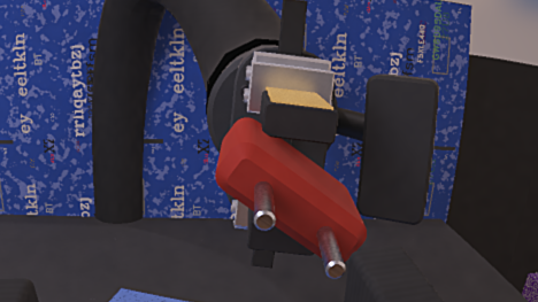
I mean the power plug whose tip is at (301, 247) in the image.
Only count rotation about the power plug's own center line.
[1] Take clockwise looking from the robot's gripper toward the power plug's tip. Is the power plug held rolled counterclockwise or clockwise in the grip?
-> counterclockwise
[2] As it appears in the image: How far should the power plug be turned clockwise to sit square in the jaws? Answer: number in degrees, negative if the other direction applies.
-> -30
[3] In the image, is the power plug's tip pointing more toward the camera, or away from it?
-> toward
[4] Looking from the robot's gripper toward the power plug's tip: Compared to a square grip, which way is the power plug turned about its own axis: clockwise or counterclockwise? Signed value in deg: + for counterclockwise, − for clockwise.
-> 30
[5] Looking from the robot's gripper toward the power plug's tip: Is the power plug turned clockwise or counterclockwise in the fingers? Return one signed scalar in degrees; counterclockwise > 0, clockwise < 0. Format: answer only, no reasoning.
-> 30
